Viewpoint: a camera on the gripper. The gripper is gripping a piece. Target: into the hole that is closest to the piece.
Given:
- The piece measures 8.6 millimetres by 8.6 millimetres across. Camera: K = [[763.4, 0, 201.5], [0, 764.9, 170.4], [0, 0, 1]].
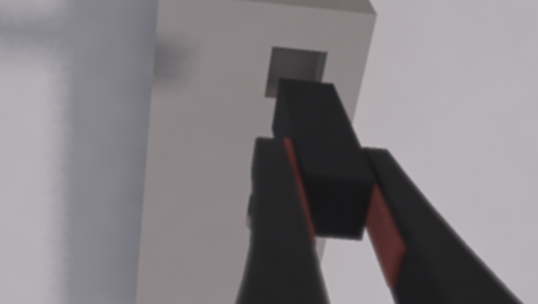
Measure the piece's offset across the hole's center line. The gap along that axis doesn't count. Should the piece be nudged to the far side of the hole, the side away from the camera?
Yes
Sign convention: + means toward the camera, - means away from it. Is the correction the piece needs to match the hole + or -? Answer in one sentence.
The correction is -.
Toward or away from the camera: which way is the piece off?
Toward the camera
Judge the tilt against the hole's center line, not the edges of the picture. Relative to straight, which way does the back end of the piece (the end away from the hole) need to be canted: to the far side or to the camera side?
Far side
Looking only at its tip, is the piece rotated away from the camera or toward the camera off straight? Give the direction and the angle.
Away from the camera, 3°
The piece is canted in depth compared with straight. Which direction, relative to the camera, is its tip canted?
Away from the camera
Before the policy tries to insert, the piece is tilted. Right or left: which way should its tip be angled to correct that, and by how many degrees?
Right, 2 degrees
